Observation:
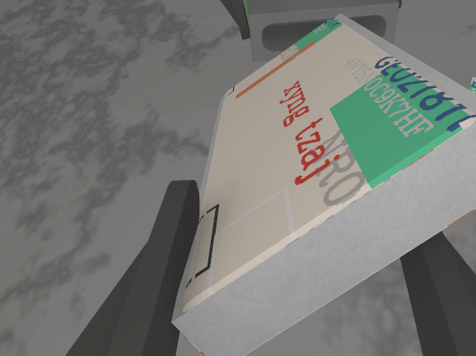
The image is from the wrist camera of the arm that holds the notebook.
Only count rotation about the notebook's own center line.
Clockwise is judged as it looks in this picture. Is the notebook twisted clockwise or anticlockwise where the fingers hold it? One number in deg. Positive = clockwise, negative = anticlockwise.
-33
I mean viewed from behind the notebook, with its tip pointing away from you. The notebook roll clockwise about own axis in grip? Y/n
no
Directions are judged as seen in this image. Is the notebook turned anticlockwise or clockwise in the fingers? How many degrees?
anticlockwise, 33°
